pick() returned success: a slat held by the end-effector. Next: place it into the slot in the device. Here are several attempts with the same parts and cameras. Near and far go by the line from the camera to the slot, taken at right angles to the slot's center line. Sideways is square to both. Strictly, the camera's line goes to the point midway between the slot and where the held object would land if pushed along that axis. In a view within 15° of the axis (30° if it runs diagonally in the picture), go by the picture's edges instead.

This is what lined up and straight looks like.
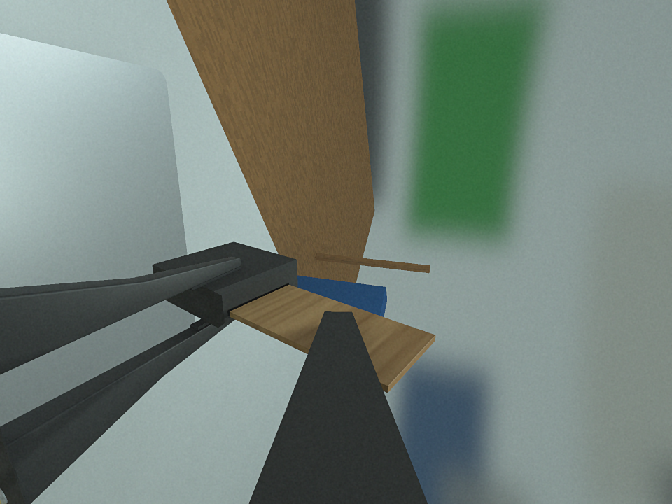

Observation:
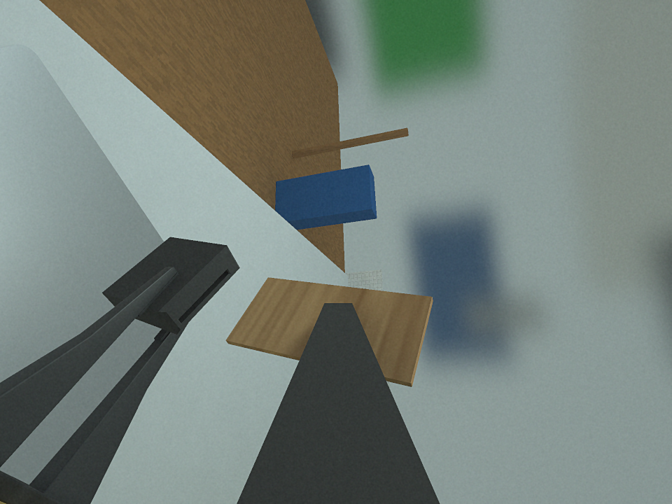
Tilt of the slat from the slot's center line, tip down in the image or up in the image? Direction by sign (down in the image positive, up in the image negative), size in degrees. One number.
4.1
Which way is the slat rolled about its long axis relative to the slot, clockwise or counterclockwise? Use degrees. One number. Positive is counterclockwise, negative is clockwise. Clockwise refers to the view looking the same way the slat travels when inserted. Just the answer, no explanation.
2.2
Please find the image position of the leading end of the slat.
(249, 308)

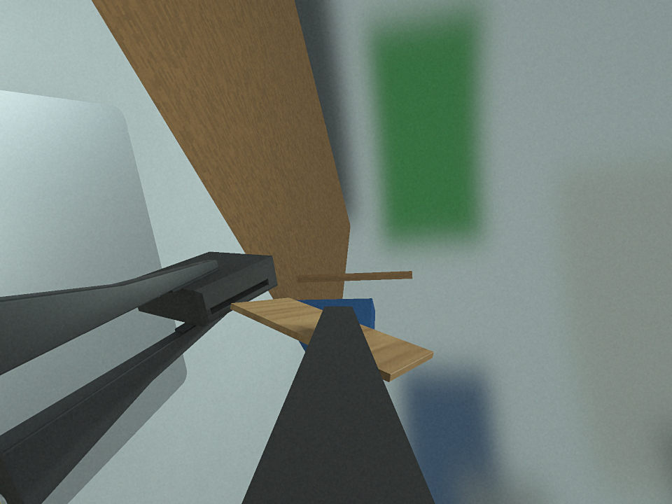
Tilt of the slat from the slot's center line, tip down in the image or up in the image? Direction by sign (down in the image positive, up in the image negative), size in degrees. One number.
-9.1
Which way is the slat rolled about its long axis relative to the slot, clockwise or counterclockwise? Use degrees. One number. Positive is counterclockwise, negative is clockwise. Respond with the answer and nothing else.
-18.8
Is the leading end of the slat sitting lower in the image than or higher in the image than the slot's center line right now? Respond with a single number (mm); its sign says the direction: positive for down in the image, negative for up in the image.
2
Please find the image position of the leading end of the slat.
(261, 302)

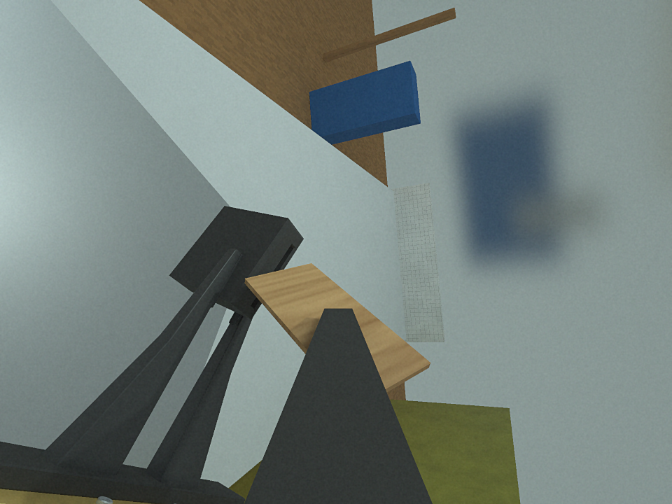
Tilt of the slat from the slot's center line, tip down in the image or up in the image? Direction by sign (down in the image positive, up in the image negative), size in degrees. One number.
-17.7
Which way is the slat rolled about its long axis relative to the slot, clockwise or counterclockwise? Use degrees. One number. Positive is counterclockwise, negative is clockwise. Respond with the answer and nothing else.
-39.2
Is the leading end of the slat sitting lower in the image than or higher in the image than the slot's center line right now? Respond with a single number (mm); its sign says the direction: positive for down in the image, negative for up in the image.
-3
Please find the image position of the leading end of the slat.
(279, 272)

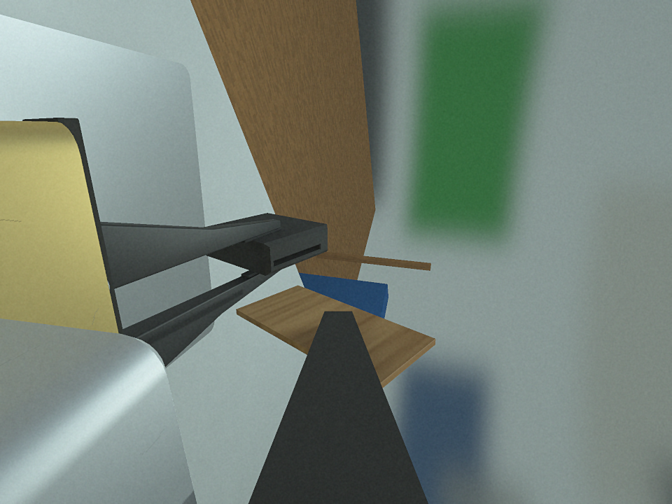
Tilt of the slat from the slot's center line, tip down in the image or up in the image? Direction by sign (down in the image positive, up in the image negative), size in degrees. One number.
-1.7
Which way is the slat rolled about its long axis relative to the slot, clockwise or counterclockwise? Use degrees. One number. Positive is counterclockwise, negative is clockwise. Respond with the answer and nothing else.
0.0
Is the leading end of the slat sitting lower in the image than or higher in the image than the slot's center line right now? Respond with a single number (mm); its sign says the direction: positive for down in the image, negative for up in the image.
26
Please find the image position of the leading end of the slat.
(269, 298)

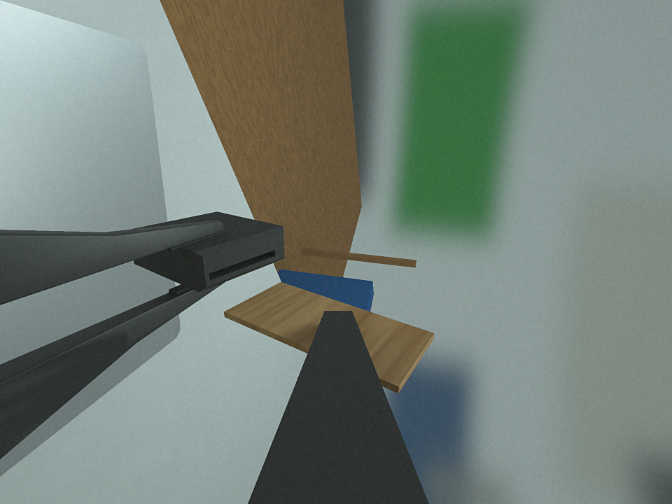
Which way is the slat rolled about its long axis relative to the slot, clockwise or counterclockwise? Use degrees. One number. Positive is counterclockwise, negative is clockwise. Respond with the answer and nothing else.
0.0
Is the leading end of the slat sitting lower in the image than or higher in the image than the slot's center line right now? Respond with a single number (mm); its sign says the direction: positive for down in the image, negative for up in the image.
13
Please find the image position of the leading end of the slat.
(254, 297)

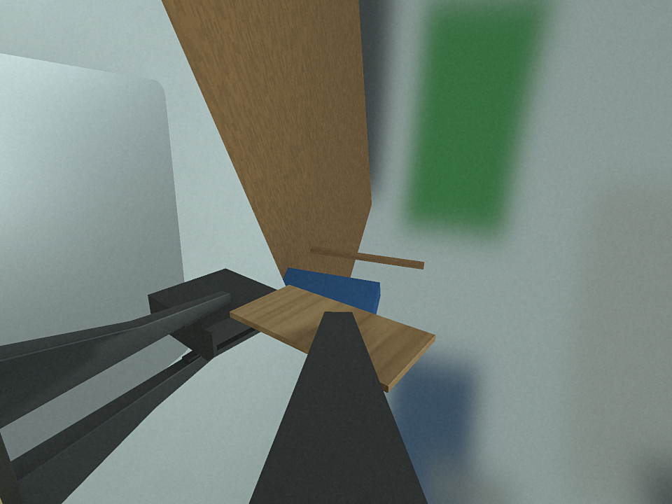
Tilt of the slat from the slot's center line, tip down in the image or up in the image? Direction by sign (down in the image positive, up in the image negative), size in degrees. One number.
1.7
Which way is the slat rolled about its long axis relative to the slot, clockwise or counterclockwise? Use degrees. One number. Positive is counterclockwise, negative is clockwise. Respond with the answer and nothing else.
0.0
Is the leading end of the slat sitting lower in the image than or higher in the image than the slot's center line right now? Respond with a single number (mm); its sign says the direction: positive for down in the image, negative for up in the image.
-17
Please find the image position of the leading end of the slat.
(261, 299)

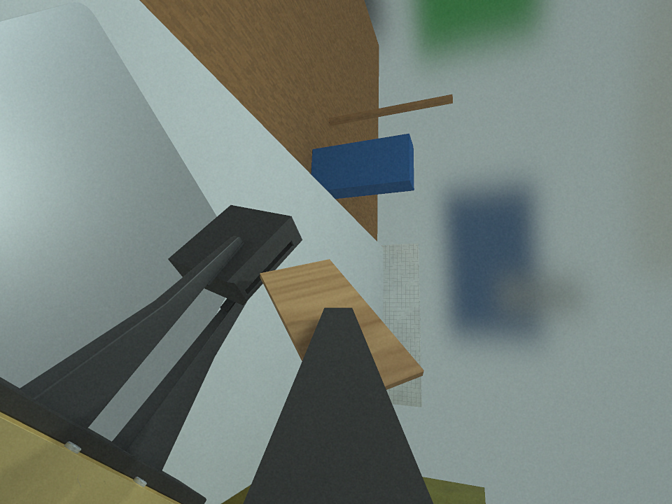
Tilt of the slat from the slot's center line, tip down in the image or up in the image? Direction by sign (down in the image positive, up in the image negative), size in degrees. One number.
-23.1
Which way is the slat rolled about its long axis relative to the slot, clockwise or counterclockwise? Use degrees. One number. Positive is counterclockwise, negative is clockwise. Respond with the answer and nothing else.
-22.5
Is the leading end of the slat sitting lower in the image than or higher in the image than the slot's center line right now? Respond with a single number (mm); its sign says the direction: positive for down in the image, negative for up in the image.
-3
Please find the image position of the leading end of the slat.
(296, 267)
